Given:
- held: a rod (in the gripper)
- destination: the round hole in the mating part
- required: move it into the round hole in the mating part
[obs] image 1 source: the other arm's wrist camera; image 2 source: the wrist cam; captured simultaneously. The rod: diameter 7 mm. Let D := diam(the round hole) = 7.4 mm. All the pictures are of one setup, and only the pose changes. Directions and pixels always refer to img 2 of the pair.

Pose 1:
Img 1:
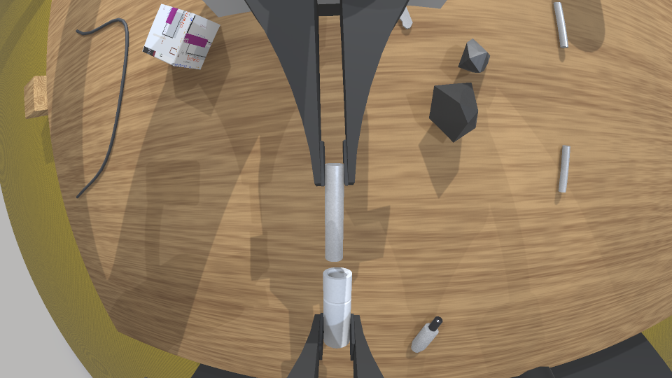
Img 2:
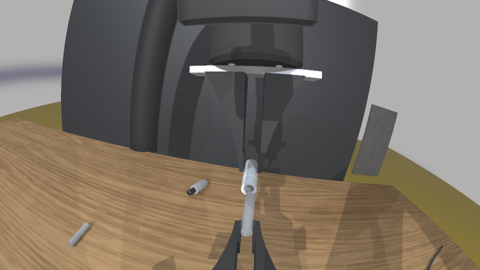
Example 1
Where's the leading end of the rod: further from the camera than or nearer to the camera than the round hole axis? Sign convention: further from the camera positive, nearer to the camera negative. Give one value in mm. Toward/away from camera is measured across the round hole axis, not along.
0.6

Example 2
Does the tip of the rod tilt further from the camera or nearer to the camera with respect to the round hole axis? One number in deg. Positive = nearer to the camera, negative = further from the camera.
-5.6

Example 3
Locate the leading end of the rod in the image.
[250, 196]

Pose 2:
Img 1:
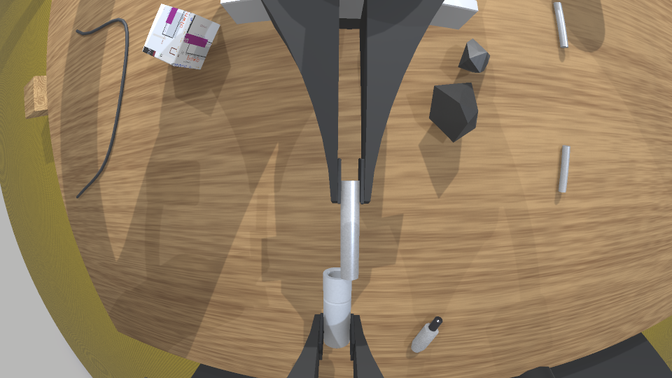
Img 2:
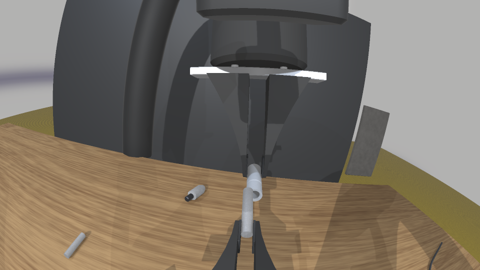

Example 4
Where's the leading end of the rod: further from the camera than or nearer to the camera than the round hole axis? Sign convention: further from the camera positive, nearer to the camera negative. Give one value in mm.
-4.6

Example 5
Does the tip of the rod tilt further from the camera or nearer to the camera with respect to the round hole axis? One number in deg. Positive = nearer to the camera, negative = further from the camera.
5.5

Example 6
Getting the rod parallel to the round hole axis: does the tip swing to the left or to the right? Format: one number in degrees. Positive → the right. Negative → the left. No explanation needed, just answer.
0.4

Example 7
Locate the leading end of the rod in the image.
[248, 190]
